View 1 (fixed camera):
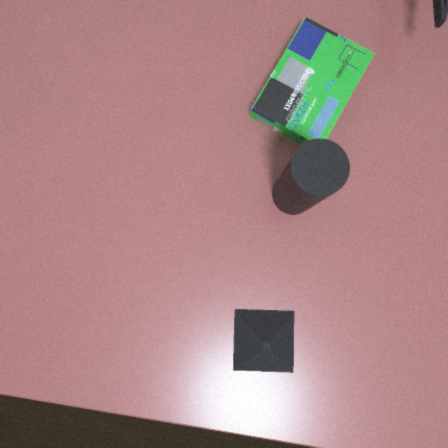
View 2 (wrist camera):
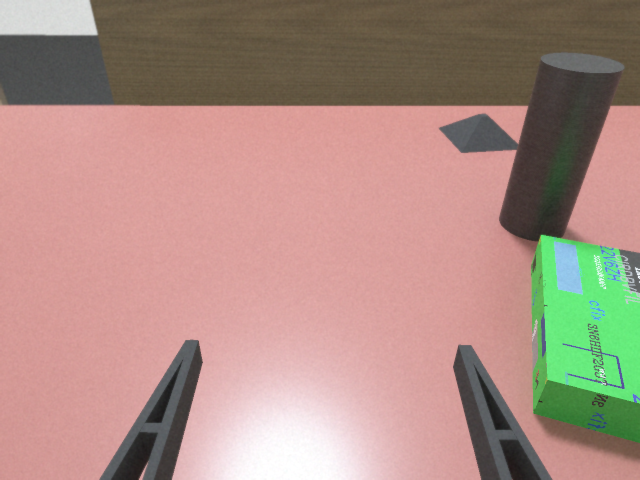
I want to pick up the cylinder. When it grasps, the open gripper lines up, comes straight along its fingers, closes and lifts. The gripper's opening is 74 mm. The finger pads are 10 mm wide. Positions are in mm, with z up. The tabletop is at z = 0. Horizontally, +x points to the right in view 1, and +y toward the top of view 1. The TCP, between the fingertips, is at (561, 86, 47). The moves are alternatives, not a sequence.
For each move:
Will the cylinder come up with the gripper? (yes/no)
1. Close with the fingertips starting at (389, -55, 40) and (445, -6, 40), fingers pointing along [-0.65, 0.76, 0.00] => yes
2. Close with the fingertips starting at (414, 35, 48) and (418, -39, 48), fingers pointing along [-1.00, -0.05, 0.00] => no
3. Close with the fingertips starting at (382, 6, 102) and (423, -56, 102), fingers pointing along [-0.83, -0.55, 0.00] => no
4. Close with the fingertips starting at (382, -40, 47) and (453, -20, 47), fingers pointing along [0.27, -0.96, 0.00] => yes
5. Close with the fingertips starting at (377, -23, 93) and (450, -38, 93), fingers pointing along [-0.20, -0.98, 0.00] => yes
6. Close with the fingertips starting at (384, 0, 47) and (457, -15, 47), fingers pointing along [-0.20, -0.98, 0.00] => no
